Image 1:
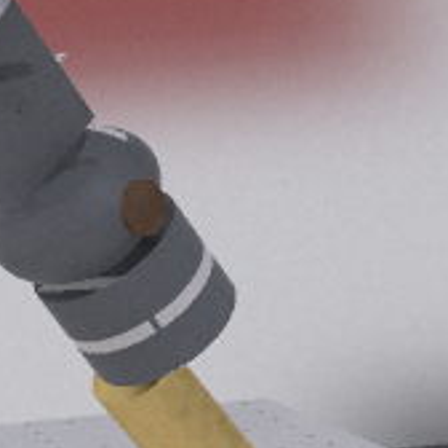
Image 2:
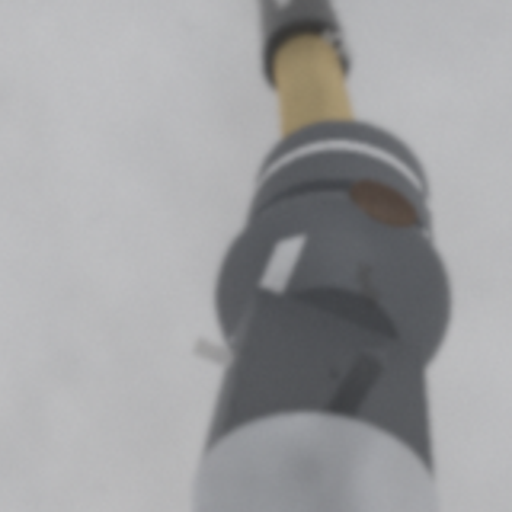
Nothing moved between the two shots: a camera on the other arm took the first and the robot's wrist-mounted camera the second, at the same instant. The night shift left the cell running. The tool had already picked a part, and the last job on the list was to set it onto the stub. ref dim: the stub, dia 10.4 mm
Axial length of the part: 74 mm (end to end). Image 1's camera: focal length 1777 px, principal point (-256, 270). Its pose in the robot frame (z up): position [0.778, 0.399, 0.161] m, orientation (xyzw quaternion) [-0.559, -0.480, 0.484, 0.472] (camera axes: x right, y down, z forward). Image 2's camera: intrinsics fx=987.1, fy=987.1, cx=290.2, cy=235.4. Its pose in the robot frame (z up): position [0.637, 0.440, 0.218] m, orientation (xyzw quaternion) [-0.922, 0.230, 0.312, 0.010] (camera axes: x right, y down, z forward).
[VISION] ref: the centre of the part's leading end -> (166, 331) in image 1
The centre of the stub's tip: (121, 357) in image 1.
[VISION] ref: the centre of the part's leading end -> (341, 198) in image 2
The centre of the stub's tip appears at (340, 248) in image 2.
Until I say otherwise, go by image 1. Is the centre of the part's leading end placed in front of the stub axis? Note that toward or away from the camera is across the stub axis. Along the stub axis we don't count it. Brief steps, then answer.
Image 1: leading end at (166, 331), stub at (121, 357)
Image 2: leading end at (341, 198), stub at (340, 248)
Let g be the gap along the axis, d the offset away from image 1's camera, and s the offset to the right in image 1
s ≈ 5.7 mm
In image 1 it looks -0.7 mm out along the axis: 0.81 g + 0.58 d - 0.01 s = -0.7
In image 2 it looks 1.1 mm across the axis (right is positive): -0.91 d - 0.41 s = 1.1
Solving: g = 1.9 mm, d = -3.8 mm
So: Yes

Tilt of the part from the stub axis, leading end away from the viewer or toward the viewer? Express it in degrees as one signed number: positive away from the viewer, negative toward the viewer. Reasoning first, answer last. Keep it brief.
Leading end at (166, 331)
30 mm back along its center line: (15, 127)
If it were straight, that would be at (17, 145)
The difference has a component of 17.4 px away from the viewer
At about 4.48 px/mm, that's 17.4 / 4.48 = 3.9 mm
Its tail end leans asin(3.9 / 30) = 7° that way, so its leading end points toward the viewer
So: -7

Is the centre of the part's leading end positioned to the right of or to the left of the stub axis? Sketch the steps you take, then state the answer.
Leading end at (166, 331), stub at (121, 357)
Gap along the axis ≈ 1.8 mm
Pushed straight on, it lands at (174, 341)
Its miss has a component of 50.8 px to the right
Scale that way ≈ 8.95 px/mm
Offset = 50.8 / 8.95 = 5.7 mm
So: Right
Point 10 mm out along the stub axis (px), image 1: (74, 300)
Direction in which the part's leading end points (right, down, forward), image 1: [0.61, 0.73, 0.32]
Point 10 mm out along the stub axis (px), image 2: (348, 297)
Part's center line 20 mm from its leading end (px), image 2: (331, 309)
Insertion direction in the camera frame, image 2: [-0.04, -0.47, 0.88]
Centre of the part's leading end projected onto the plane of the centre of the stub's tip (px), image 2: (340, 191)
